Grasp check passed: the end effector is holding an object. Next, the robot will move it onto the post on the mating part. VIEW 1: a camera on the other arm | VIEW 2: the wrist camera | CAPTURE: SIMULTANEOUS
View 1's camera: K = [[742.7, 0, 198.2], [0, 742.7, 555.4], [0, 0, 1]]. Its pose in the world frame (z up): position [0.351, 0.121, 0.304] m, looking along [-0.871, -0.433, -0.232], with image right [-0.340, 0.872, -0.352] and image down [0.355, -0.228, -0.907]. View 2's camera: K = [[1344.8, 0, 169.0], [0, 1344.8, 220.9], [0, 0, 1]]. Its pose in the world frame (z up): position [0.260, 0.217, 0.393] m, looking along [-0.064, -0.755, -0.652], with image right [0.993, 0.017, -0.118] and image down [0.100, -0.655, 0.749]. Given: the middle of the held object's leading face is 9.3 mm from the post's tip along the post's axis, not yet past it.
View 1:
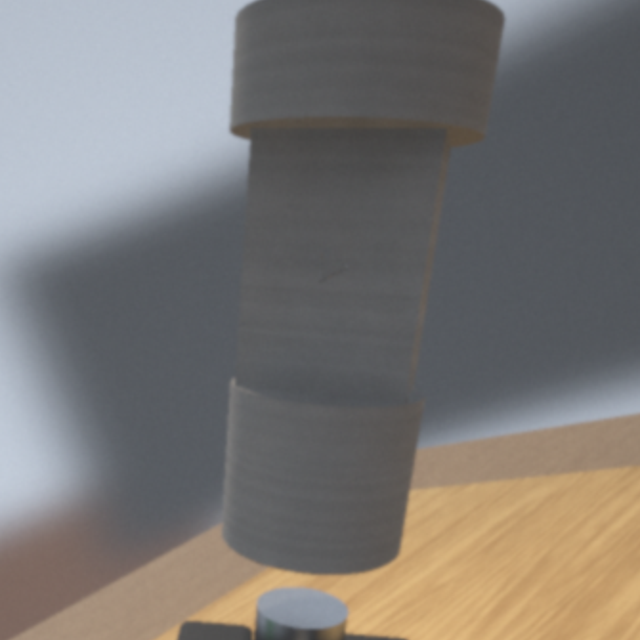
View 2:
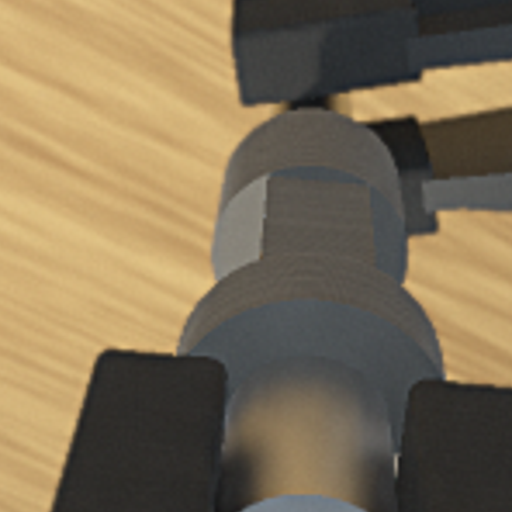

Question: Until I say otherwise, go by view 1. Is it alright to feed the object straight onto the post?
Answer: Yes. It's lined up and straight, so push it straight on.
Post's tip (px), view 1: [302, 606]
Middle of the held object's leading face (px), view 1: [309, 539]
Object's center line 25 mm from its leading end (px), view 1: [332, 329]
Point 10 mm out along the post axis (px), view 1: [310, 534]
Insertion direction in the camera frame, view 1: [-0.04, 0.92, 0.39]
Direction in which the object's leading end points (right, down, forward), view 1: [-0.04, 0.92, 0.39]
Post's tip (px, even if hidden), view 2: [310, 163]
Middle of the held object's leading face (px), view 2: [310, 191]
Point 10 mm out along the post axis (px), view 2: [310, 193]
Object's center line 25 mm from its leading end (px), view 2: [309, 282]
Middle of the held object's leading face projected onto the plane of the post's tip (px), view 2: [310, 163]
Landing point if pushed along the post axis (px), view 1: [302, 606]

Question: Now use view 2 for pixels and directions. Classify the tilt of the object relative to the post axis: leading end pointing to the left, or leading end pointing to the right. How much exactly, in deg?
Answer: 0°
